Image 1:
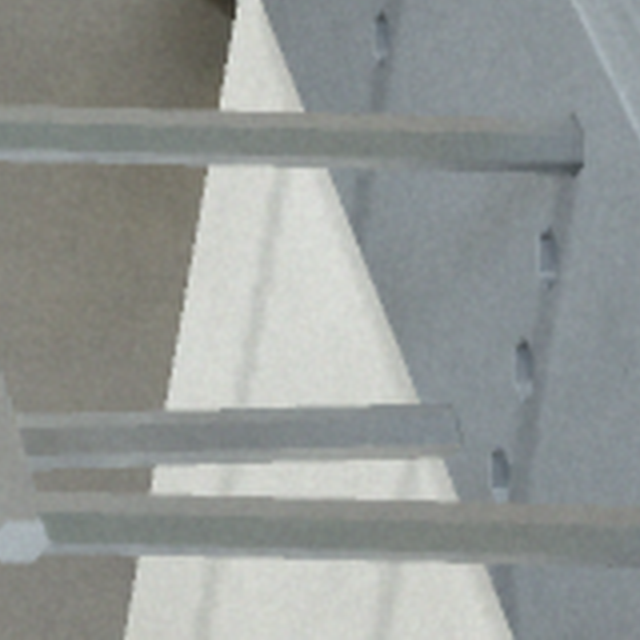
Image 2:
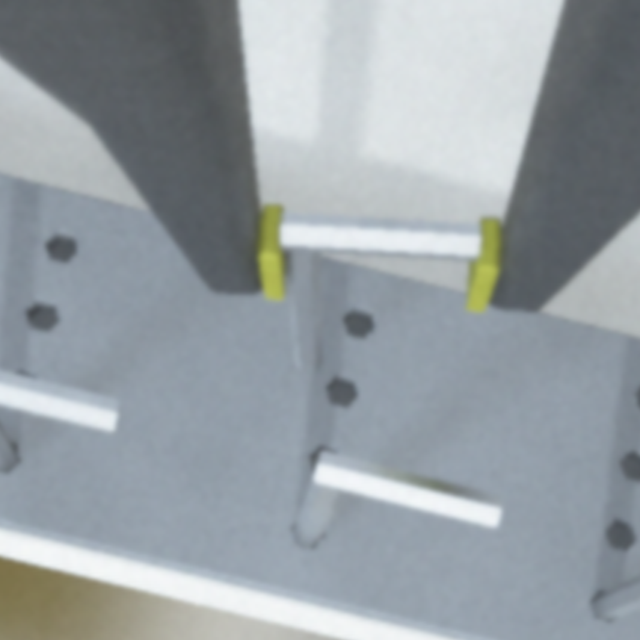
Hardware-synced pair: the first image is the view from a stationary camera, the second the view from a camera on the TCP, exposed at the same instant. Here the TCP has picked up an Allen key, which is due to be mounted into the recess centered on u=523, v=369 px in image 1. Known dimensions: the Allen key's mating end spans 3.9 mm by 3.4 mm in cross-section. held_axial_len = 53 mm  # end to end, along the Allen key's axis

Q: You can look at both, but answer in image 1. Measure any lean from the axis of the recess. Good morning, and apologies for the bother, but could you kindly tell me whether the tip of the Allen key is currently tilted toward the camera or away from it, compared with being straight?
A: Away

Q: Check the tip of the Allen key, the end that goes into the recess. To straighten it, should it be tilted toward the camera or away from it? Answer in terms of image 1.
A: Toward the camera

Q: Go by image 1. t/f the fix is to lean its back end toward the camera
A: false

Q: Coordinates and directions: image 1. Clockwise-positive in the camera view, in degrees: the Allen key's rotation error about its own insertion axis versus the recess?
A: -10°

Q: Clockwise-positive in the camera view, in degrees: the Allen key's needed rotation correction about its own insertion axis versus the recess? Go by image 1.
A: 10°

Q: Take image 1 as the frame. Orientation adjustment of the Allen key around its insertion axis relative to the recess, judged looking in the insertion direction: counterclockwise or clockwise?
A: clockwise

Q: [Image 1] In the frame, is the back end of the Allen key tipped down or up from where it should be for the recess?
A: down

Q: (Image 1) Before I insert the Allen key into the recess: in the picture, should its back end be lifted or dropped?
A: Lifted

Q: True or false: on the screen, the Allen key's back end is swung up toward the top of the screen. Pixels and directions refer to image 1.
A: False

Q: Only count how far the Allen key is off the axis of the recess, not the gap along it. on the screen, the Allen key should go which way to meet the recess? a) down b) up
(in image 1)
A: b

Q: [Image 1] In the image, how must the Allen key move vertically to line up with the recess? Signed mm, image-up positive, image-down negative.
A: +4 mm

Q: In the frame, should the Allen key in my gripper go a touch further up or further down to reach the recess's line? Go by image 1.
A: up

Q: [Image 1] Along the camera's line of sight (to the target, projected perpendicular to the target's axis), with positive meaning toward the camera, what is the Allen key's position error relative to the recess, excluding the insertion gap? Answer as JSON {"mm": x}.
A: {"mm": 3}

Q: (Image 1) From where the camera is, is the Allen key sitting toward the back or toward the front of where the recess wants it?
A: front

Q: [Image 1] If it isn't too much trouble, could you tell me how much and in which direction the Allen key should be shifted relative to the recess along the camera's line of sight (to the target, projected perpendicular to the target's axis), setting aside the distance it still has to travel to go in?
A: 3 mm away from the camera
